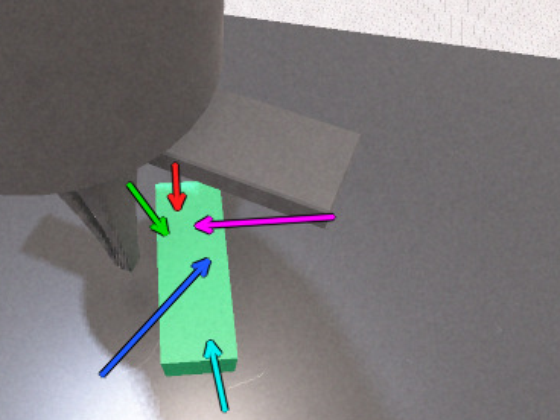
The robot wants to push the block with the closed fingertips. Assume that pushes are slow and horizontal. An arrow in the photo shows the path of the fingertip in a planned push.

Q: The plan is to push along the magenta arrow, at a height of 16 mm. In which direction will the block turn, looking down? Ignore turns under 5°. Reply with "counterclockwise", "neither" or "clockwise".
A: counterclockwise
